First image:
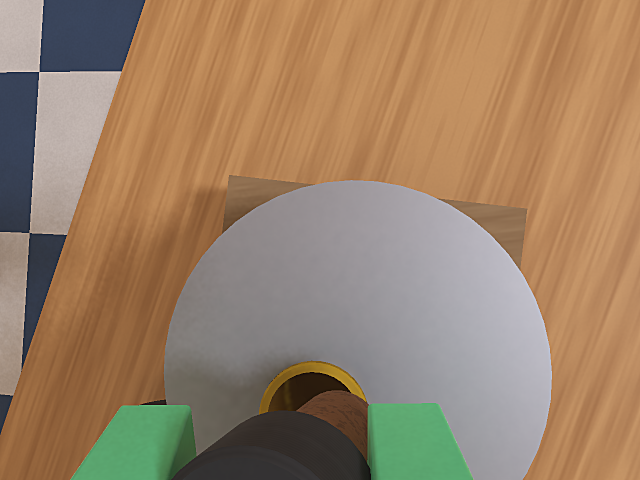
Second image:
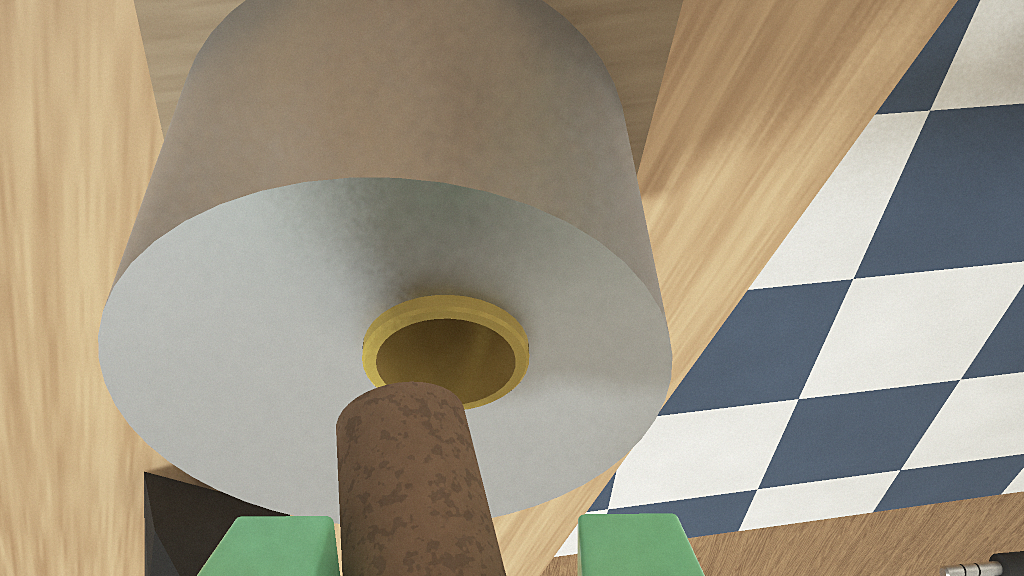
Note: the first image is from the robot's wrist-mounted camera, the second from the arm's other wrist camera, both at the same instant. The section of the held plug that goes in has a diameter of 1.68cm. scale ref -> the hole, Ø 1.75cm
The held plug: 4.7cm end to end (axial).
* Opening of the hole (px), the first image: (313, 418)
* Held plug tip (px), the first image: (338, 433)
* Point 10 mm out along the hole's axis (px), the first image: (308, 433)
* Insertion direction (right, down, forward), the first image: [0.07, 0.02, 1.00]
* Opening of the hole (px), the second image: (446, 364)
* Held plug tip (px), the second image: (401, 422)
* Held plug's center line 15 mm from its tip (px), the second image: (417, 535)
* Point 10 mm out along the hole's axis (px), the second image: (445, 431)
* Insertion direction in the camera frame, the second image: [-0.04, -0.73, 0.68]
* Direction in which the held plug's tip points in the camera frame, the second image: [-0.20, -0.70, 0.68]
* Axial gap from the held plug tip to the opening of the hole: 9 mm
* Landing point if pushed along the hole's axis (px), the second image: (404, 364)
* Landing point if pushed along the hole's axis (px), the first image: (340, 421)

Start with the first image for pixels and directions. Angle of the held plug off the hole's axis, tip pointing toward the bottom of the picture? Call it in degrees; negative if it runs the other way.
-1

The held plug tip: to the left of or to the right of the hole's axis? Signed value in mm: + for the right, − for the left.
5

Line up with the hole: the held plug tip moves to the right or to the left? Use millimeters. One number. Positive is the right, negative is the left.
-5

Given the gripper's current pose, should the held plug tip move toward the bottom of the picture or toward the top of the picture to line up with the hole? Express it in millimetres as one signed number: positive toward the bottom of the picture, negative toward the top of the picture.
0

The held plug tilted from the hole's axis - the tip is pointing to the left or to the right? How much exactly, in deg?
Right, 9 degrees
